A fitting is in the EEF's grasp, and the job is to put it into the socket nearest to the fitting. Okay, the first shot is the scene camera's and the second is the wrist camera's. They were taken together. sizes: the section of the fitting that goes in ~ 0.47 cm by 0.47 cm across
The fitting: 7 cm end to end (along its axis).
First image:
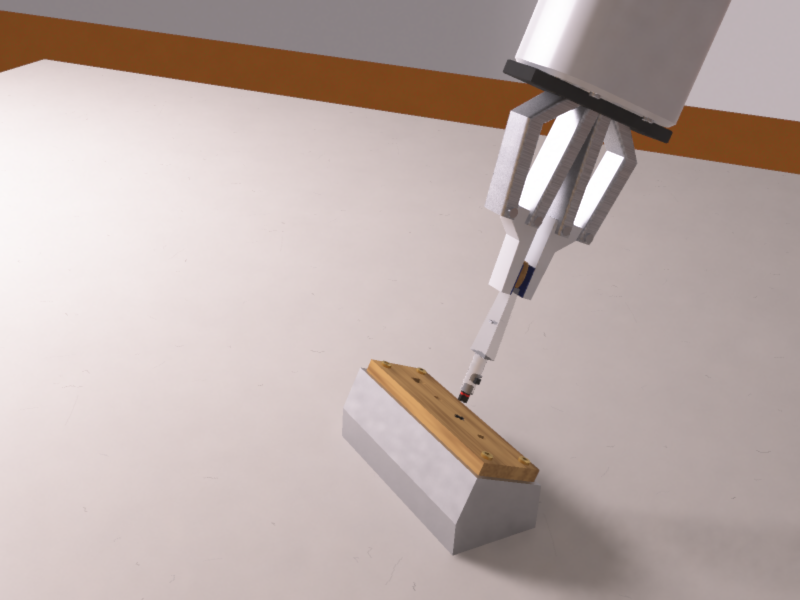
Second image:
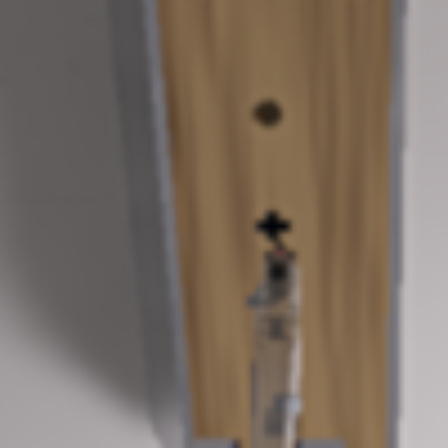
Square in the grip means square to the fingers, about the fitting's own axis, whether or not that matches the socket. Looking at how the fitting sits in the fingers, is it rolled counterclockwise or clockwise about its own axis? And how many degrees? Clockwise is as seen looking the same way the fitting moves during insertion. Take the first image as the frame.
Unclear from this view: somewhere between 15° clockwise and 22° counterclockwise. A closer look or another angle would help.
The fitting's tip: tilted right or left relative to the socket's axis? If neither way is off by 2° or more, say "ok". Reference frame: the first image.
ok
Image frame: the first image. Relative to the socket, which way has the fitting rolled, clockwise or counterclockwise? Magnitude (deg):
Unclear from this view: somewhere between 8° clockwise and 29° counterclockwise. I'd look again from closer, or from another side.
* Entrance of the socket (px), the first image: (459, 417)
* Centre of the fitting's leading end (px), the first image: (462, 400)
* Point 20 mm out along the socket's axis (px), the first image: (476, 378)
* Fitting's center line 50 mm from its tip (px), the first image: (505, 301)
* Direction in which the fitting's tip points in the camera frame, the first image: [-0.37, 0.91, 0.19]
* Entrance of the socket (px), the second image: (272, 226)
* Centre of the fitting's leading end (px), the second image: (280, 256)
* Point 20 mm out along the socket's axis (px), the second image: (268, 288)
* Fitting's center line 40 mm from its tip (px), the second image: (272, 406)
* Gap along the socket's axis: 7.7 mm
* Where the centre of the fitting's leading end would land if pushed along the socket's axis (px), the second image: (281, 233)
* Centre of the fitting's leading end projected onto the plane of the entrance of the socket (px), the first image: (455, 415)
